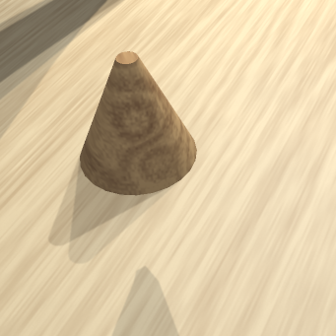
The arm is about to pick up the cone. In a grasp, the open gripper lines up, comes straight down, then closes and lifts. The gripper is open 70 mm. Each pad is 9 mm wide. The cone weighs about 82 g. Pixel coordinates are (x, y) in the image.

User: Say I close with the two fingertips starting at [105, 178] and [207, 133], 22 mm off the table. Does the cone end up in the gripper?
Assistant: No.
